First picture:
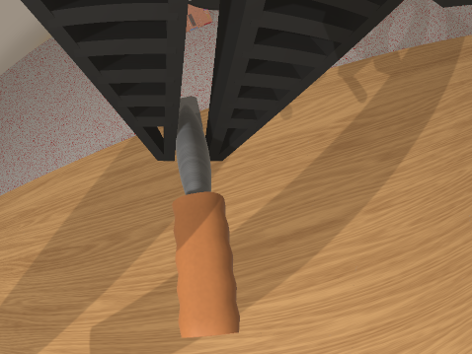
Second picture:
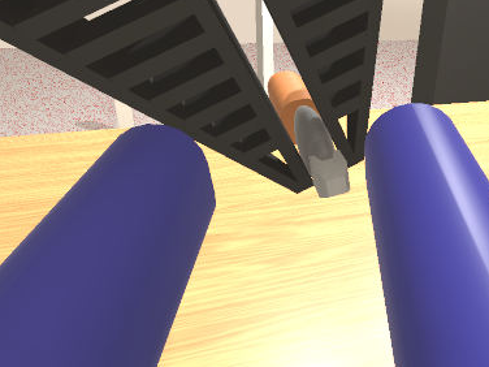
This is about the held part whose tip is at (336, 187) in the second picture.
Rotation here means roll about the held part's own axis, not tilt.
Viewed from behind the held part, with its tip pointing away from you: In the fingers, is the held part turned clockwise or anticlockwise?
Anticlockwise
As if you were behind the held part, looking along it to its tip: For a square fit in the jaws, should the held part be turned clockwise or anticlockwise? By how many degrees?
16° clockwise
